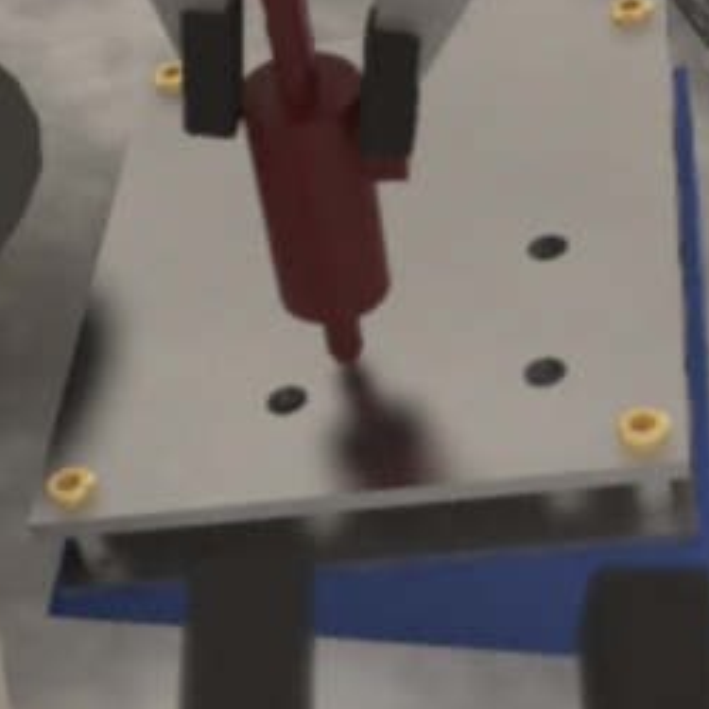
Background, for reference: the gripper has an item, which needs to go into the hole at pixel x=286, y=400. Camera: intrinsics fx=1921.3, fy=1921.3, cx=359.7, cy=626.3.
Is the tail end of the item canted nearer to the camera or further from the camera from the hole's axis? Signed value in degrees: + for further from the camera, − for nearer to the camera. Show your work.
If it were straight, the item would be seen about 51° from end-on
It's seen about 48° from end-on
Its tail end leans 51 - 48 = 3° nearer to the camera, so its leading end points further from the camera
Final answer: -3

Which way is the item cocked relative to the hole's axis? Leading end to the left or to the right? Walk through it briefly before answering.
Leading end at (347, 357)
50 mm back along its center line: (292, 46)
If it were straight, that would be at (258, 42)
The difference has a component of 31.0 px to the right
At about 8.34 px/mm, that's 31.0 / 8.34 = 3.7 mm
Its tail end leans asin(3.7 / 50) = 4° that way, so its leading end points to the left
Final answer: left

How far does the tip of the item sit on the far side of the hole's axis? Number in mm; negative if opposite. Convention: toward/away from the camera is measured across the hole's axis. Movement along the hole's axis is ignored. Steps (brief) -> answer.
Leading end at (347, 357), hole at (286, 400)
Gap along the axis ≈ 0.9 mm
Pushed straight in, it lands at (348, 361)
Its miss has a component of 19.0 px further from the camera
Scale that way ≈ 4.58 px/mm
Offset = 19.0 / 4.58 = 4.1 mm
Final answer: +4.1

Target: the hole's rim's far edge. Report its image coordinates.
(283, 387)

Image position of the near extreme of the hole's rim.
(290, 413)

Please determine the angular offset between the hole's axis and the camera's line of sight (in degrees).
51

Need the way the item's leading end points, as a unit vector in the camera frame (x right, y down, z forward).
[0.13, 0.64, 0.76]

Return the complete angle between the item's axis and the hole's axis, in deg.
5
